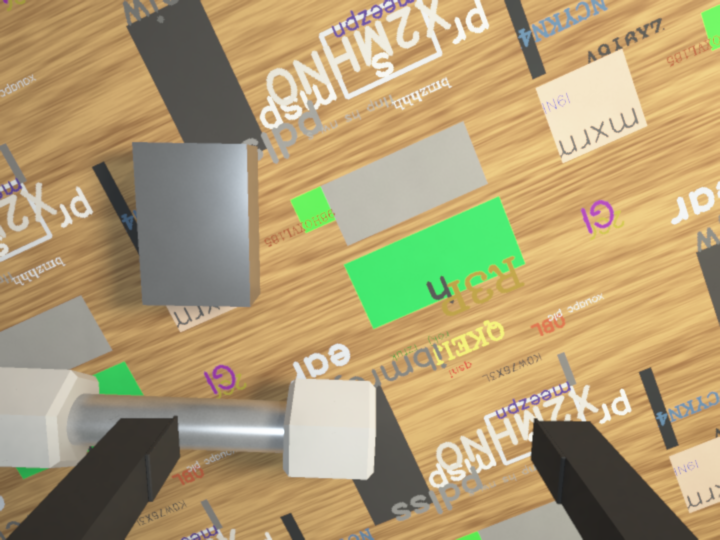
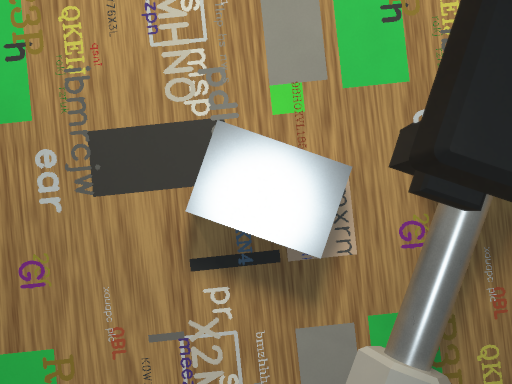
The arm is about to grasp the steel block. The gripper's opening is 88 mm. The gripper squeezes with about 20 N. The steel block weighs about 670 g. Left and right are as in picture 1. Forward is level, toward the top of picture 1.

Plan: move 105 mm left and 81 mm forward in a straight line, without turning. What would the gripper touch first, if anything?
Nothing
